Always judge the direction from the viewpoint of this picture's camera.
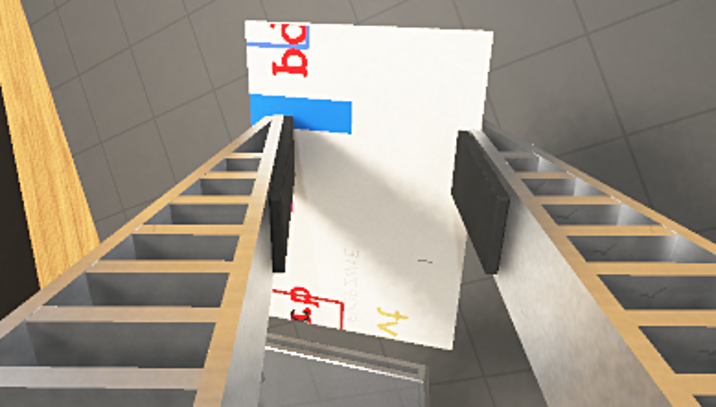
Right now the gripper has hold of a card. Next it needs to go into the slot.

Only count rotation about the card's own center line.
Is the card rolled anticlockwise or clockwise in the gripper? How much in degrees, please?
clockwise, 14.3°
